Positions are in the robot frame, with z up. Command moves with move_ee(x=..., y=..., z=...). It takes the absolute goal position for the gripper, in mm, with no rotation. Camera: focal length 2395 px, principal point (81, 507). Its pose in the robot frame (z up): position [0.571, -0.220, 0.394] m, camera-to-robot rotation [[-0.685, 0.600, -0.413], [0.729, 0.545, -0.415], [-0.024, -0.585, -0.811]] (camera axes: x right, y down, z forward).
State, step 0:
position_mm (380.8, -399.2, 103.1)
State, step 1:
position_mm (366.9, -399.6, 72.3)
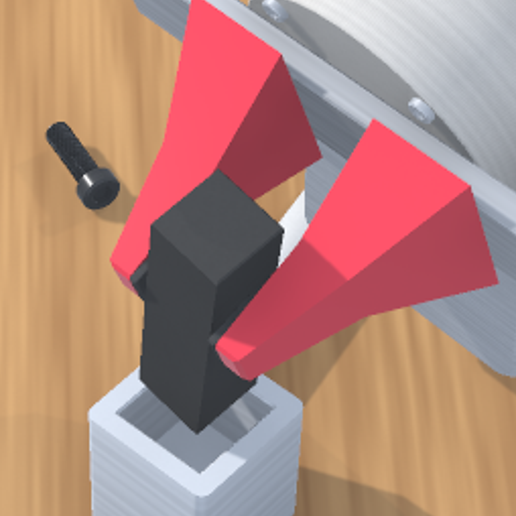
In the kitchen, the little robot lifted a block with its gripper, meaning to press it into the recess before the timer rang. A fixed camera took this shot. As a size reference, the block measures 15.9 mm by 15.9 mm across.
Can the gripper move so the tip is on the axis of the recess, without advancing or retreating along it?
move_ee(x=370.0, y=-397.3, z=72.3)

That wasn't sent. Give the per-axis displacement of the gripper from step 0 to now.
(-13.9, -0.4, -30.8)
